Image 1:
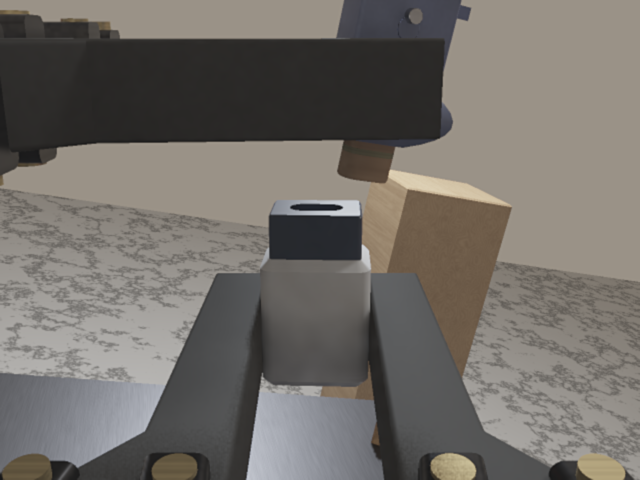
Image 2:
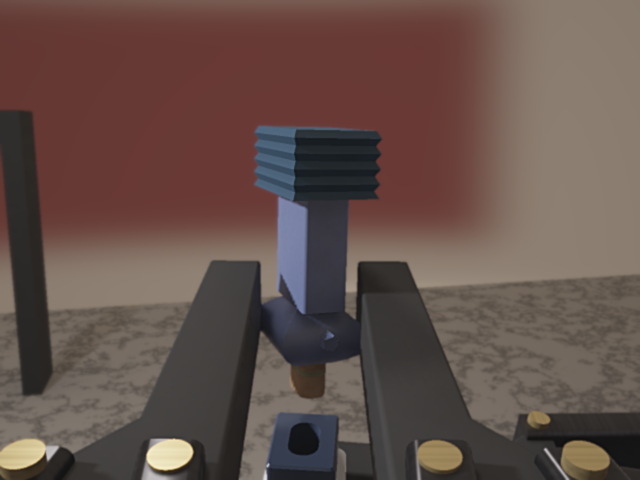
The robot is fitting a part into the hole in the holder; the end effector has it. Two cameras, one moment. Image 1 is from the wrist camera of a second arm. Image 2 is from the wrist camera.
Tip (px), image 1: (361,177)
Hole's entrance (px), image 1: (316,207)
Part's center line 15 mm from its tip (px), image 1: (382,86)
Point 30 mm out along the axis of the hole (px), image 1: (316,17)
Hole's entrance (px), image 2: (304,438)
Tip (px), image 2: (307,389)
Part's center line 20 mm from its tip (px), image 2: (309,282)
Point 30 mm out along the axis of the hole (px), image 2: (304,282)
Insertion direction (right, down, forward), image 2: [-0.01, 0.93, 0.37]
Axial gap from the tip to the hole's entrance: 5 mm
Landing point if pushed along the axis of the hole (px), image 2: (307,412)
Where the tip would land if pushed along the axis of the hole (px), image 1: (361,207)

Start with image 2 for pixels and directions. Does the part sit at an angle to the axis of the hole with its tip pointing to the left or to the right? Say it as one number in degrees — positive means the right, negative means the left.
-1

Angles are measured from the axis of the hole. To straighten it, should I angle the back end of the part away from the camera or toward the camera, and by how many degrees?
Toward the camera, 12 degrees

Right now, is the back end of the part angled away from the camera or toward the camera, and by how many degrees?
Away from the camera, 12 degrees

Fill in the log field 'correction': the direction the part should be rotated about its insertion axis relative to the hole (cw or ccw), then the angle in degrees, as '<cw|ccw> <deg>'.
cw 23

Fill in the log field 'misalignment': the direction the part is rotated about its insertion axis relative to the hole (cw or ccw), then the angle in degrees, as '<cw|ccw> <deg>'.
ccw 23

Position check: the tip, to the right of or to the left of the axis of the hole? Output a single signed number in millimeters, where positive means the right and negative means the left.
1

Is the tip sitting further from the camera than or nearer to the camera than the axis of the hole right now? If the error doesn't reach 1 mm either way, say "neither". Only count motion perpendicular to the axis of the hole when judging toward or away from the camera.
Further

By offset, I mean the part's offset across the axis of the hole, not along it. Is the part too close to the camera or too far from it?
Too far

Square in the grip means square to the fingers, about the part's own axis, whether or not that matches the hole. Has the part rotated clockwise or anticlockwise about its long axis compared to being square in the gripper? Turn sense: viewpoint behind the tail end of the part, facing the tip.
Anticlockwise

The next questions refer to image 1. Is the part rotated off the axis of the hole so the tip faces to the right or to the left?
Left

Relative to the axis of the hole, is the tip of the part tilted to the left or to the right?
Left
